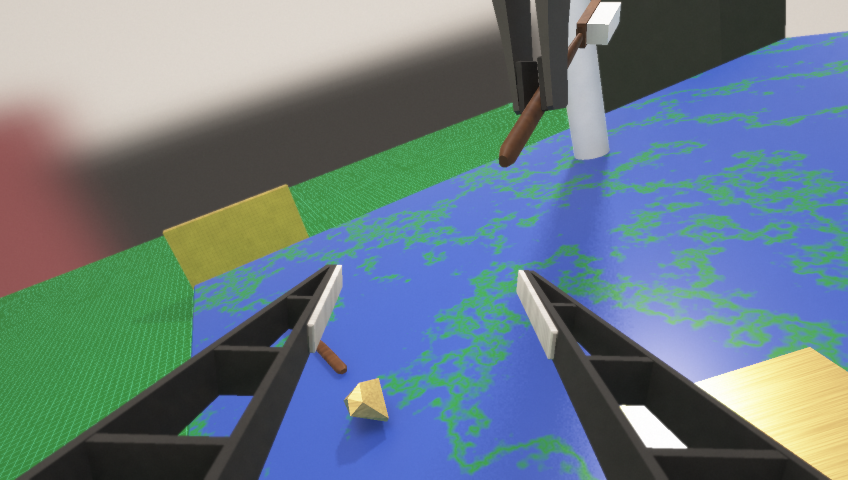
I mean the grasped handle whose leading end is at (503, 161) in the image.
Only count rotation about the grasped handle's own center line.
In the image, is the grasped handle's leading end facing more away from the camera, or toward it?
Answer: Toward
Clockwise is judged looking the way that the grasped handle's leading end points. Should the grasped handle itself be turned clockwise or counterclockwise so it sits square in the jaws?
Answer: Clockwise
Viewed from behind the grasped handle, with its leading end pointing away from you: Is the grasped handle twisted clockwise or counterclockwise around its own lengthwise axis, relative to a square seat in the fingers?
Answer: Counterclockwise
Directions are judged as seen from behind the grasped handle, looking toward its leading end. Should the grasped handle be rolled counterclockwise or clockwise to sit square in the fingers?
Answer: Clockwise
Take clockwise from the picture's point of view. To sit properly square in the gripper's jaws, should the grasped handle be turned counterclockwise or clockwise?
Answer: Counterclockwise
